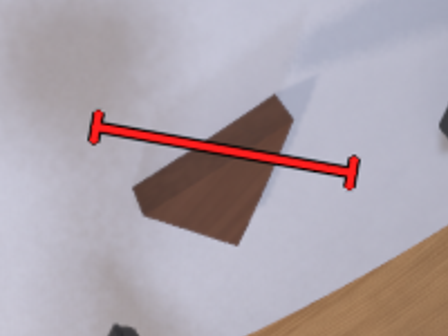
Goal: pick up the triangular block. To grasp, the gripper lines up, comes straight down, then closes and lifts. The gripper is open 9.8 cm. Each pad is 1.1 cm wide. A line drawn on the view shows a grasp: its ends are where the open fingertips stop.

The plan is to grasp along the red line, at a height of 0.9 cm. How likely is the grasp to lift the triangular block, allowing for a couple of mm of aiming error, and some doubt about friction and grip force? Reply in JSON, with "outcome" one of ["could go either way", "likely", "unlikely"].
{"outcome": "likely"}
